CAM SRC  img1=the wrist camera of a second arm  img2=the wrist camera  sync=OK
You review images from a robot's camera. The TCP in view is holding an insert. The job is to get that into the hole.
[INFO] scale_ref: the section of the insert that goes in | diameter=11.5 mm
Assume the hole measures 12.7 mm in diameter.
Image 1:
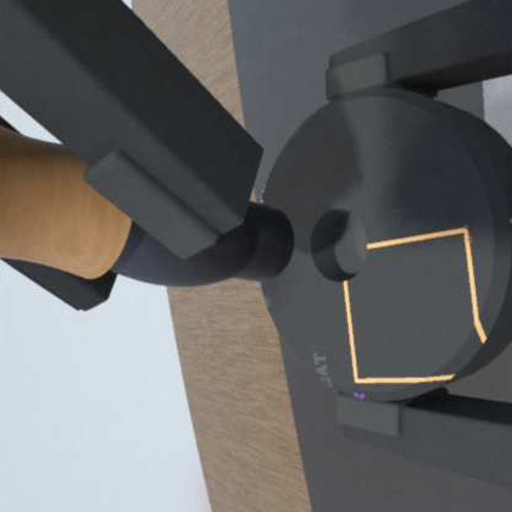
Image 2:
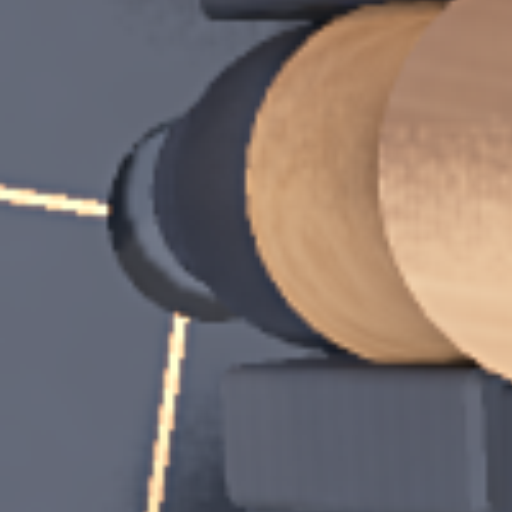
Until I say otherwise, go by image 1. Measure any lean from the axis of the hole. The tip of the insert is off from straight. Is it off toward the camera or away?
away
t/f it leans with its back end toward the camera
true
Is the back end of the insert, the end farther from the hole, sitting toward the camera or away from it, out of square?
Toward the camera
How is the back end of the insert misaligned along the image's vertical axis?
Tilted up
